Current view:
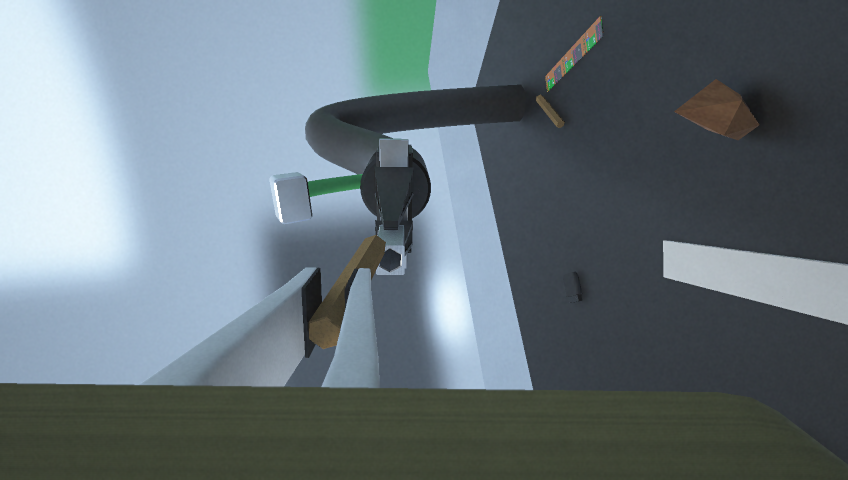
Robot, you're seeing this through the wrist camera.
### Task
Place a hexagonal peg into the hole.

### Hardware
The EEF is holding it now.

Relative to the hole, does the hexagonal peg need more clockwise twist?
No.
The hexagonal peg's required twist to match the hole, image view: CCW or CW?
CCW
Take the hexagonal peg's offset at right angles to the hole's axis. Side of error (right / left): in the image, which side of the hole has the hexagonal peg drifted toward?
Left
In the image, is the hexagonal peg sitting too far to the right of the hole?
No
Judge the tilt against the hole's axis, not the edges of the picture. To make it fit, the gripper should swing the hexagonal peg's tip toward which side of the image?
Left
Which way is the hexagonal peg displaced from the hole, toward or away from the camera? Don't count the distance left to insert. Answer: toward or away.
toward
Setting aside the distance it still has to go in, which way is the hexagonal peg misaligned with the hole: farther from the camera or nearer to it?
Nearer
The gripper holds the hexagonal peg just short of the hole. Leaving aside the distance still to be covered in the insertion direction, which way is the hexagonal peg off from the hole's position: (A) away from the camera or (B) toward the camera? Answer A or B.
B
